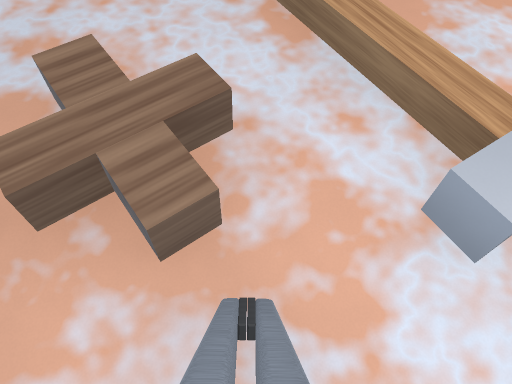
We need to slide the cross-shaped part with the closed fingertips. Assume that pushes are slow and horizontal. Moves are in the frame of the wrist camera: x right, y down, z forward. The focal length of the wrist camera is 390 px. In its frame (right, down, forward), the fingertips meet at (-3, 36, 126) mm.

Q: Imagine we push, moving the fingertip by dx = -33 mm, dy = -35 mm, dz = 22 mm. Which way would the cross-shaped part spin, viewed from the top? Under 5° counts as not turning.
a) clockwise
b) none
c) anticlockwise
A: b
